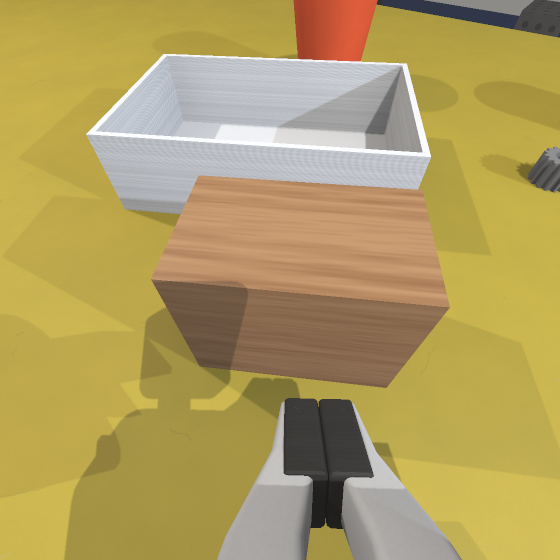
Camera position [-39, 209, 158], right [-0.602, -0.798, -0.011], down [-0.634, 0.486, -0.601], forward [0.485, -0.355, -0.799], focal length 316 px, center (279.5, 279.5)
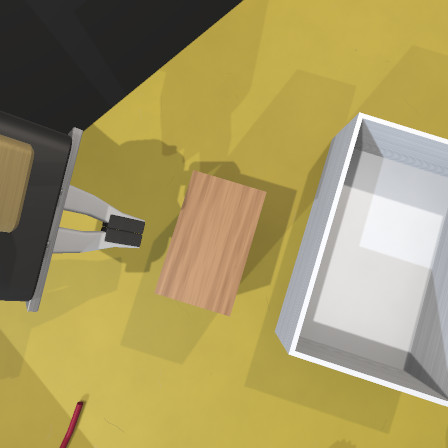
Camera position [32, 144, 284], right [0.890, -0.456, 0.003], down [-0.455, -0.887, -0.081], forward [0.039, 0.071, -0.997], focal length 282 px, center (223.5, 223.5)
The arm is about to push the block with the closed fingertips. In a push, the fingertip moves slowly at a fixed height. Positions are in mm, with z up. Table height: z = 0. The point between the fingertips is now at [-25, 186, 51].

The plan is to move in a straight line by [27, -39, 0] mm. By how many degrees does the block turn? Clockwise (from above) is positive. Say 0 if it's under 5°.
-16

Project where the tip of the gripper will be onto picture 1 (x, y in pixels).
[346, 301]
